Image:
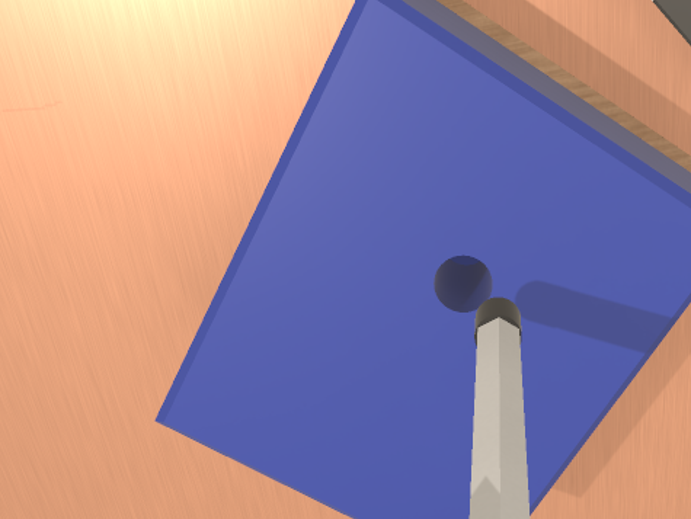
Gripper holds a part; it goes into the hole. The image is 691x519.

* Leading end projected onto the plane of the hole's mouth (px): (497, 292)
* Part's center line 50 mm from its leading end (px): (498, 469)
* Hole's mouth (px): (463, 284)
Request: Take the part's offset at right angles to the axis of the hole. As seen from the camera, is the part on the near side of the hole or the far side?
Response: far
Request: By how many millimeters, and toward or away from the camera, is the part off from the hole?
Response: 1.4 mm away from the camera.
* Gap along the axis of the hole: 12.5 mm
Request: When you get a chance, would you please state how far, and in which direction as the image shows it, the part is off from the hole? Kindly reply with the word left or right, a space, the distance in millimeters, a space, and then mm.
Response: right 6.2 mm
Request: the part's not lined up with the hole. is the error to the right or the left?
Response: to the right
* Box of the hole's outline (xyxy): [434, 255, 492, 312]
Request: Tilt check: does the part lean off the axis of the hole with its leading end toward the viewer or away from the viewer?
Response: Toward
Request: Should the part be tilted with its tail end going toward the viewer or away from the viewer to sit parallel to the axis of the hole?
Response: Toward
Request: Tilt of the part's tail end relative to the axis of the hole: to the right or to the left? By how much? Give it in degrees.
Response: Left, 0.4 deg
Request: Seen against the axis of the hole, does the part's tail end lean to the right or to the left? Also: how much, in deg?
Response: Left, 0.4 deg
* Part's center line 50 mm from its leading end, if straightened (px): (502, 458)
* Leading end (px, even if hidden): (498, 316)
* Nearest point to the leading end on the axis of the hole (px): (461, 307)
